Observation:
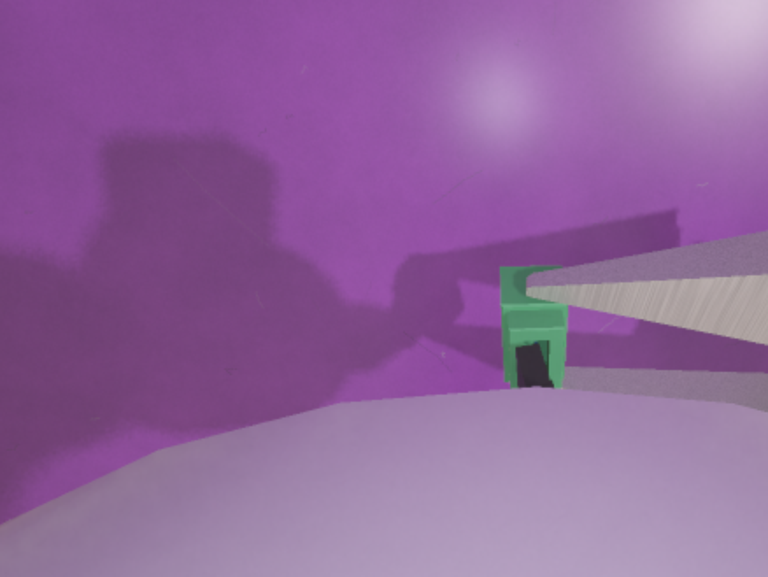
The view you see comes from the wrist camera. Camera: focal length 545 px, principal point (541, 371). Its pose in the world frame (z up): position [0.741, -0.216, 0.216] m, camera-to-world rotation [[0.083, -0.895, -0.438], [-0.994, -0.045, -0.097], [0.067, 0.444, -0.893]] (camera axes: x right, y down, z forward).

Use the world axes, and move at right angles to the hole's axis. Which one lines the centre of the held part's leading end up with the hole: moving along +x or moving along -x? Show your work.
Move right ≈ 2.0 mm, along [0.15, -0.99, 0.02]
Move to the far side ≈ 1.3 mm, along [-0.94, -0.15, -0.30]
x: 2.0 × 0.15 + 1.3 × -0.94 = -0.9 mm
Final answer: -x

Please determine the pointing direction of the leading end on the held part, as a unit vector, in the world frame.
[0.37, 0.19, -0.91]

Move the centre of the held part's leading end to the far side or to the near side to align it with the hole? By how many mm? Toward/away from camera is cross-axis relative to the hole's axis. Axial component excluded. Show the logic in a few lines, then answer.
Leading end at (527, 365), hole at (536, 365)
Gap along the axis ≈ 1.3 mm
Pushed straight in, it lands at (527, 362)
Its miss has a component of 4.0 px to the near side
Scale that way ≈ 3.07 px/mm
Offset = 4.0 / 3.07 = 1.3 mm
Final answer: far side, 1.3 mm

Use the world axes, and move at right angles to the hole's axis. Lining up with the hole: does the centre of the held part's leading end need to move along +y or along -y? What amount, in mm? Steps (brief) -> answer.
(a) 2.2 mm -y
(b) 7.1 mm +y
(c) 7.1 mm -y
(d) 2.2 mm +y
Move right ≈ 2.0 mm, along [0.15, -0.99, 0.02]
Move to the far side ≈ 1.3 mm, along [-0.94, -0.15, -0.30]
y: 2.0 × -0.99 + 1.3 × -0.15 = -2.2 mm
Final answer: a

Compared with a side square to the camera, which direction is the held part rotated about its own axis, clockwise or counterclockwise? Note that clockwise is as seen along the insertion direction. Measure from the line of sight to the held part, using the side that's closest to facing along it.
clockwise

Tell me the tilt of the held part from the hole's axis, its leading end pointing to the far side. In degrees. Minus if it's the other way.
-6

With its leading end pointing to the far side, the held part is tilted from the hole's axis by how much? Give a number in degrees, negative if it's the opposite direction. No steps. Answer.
-6

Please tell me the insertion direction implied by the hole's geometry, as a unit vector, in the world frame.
[0.30, 0.03, -0.96]

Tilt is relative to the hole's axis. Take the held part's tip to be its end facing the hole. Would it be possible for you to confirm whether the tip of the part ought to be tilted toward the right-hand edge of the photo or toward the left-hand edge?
It ought to be tilted toward the right-hand edge.

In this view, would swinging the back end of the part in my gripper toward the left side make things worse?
No

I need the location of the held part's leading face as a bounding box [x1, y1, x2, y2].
[514, 342, 539, 387]

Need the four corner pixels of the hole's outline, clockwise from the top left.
(523, 341), (549, 340), (548, 387), (524, 388)

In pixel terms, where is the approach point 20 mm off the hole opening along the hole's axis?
(542, 429)

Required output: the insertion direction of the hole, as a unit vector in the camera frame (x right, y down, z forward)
[-0.07, -0.69, 0.72]

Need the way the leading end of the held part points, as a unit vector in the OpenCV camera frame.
[-0.22, -0.75, 0.63]

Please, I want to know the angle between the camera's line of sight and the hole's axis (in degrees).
43°

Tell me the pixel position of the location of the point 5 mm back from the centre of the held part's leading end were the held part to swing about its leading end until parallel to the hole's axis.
(528, 380)

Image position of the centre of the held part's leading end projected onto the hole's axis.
(536, 369)
